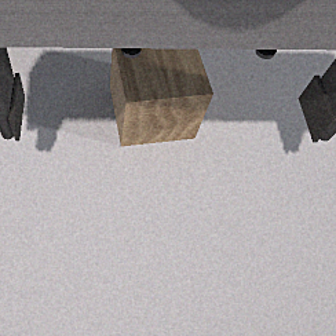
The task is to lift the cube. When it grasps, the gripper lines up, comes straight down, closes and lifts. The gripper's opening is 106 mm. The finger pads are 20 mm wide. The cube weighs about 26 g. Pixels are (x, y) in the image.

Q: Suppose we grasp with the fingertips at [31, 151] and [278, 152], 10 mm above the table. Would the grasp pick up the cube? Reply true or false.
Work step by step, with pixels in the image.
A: Way in: clear.
The fingers overlap it by 25 mm from their tips.
They meet a corner or a slope.
That's too steep for friction to hold.
Answer: false
